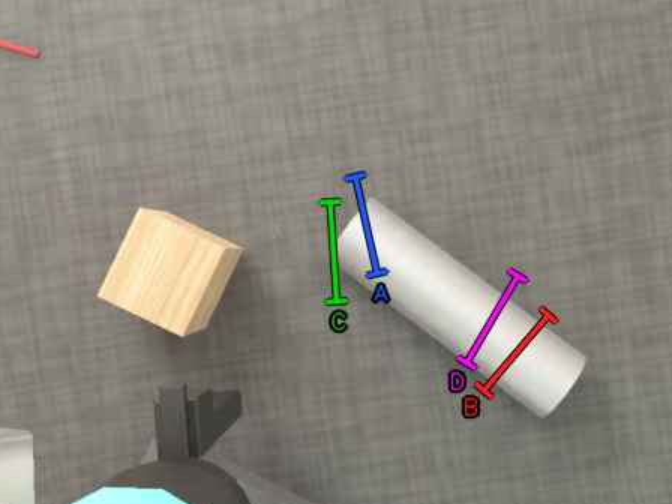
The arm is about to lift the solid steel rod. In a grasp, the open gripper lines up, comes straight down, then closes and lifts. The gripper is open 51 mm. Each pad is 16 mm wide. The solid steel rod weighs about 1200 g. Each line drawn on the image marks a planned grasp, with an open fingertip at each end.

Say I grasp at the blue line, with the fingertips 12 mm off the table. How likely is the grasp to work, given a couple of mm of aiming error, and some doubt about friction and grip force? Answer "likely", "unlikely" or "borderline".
unlikely
